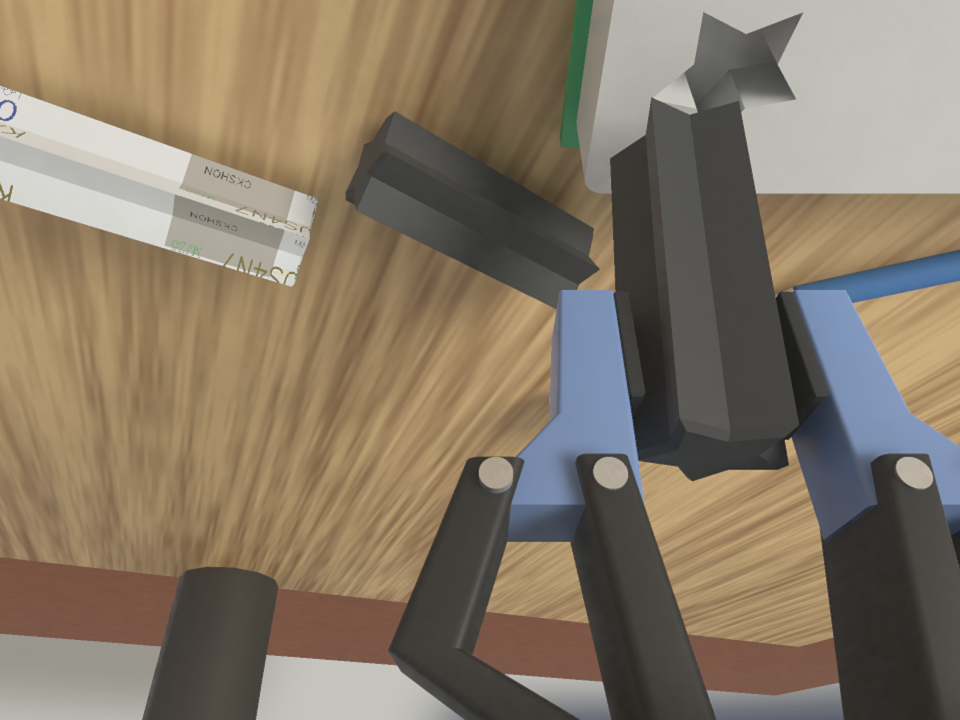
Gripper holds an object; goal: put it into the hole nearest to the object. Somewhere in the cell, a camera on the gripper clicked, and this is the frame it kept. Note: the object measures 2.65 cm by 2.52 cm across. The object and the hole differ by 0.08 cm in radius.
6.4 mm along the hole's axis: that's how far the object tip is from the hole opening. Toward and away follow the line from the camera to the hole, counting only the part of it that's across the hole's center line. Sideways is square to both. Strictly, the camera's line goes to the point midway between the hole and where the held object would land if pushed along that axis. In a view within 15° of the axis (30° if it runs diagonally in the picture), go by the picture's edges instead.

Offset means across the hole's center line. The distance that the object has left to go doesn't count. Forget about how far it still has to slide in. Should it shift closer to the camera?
Yes

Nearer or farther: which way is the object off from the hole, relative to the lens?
Farther

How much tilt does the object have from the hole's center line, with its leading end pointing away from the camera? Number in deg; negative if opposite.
-3.9

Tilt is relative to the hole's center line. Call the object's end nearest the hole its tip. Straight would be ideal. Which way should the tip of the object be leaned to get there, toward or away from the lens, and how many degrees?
Away from the lens, 3.9°

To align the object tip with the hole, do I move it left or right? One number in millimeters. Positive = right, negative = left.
+13.0

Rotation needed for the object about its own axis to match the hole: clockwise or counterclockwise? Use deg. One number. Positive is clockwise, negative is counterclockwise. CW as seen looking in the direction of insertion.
+0.1

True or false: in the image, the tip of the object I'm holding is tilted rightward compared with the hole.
True

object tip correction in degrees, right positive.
-6.9
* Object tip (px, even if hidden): (678, 141)
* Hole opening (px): (731, 77)
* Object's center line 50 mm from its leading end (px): (702, 354)
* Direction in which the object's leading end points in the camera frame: [0.07, -0.87, 0.48]
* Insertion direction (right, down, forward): [0.00, -0.81, 0.58]
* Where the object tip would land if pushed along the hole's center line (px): (673, 122)
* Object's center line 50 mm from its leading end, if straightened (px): (735, 334)
